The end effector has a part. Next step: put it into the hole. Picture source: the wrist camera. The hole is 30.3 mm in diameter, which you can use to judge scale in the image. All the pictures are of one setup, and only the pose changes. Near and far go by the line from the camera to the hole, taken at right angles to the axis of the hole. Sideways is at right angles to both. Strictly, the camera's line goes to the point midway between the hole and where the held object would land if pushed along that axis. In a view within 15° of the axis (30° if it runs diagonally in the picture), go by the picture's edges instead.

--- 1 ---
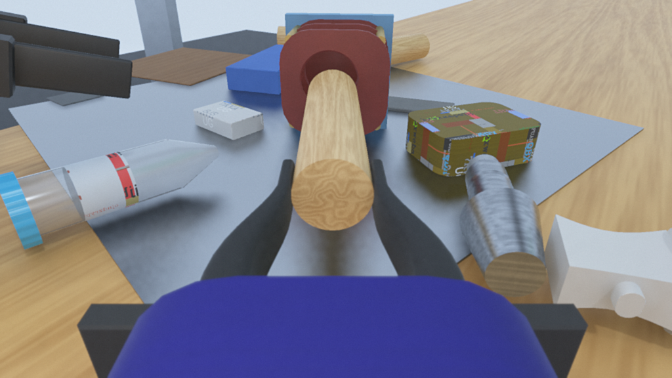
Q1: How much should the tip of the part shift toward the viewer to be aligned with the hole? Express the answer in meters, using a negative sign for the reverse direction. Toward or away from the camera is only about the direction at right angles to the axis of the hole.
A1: 0.0030

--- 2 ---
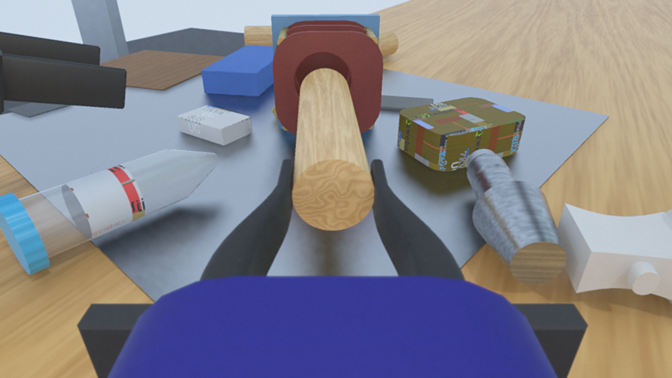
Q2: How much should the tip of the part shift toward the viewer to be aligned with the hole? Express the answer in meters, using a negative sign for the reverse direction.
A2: 0.0021
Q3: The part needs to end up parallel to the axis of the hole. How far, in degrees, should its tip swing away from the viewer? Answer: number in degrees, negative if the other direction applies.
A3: 0

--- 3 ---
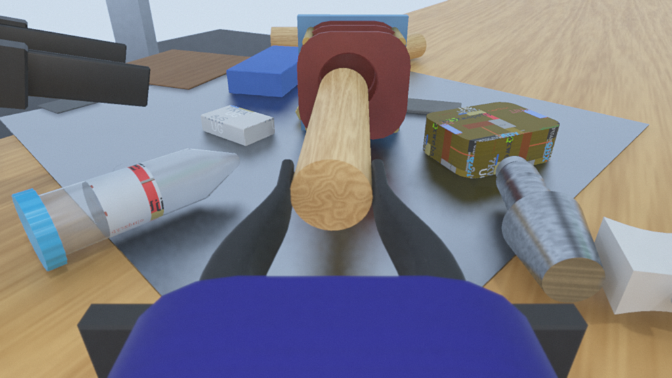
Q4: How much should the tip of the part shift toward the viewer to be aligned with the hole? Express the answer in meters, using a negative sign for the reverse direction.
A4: 0.0028
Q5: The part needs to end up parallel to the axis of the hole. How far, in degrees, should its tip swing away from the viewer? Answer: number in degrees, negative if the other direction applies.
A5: 0

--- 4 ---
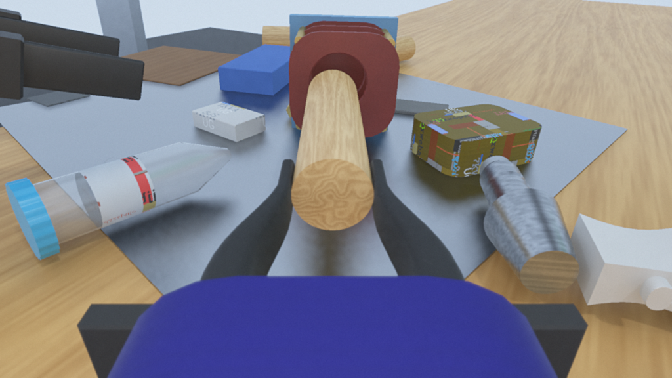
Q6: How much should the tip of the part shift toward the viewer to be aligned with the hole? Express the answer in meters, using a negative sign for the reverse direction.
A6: 0.0027
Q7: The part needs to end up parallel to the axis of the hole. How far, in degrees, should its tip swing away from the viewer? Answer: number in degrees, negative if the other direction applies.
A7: 0

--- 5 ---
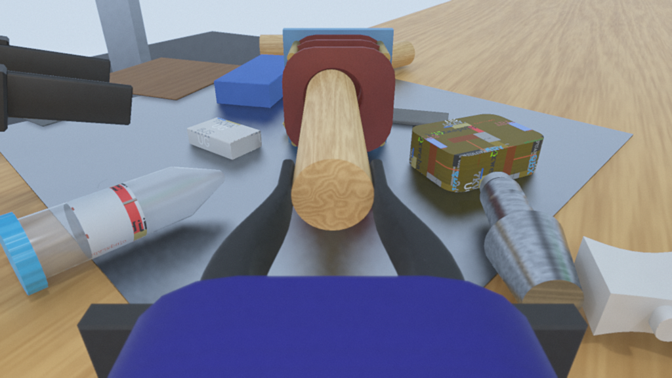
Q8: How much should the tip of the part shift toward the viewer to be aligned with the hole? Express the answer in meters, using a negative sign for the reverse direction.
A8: -0.0030
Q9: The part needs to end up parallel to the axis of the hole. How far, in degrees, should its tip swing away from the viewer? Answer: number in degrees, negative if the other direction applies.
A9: 0

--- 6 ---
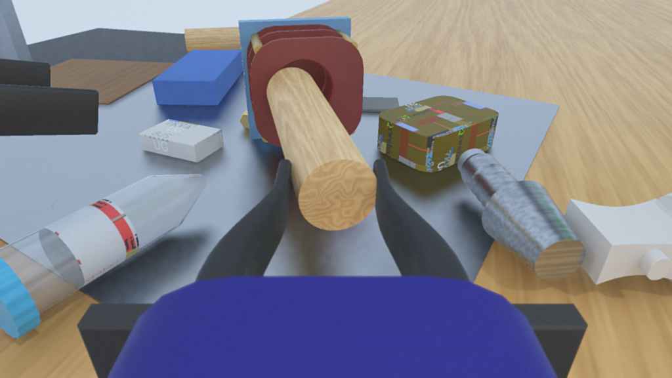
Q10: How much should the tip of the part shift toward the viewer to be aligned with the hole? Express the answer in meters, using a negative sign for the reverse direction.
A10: -0.0027
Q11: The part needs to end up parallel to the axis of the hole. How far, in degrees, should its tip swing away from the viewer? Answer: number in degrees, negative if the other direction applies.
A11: 0
